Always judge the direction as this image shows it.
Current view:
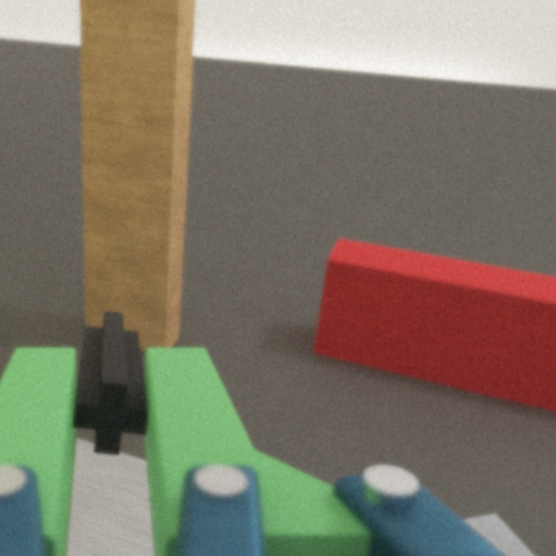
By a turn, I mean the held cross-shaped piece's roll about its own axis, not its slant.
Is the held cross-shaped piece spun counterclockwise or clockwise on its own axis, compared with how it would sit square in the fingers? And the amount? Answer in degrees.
clockwise, 6 degrees
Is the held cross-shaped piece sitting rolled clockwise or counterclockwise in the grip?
clockwise
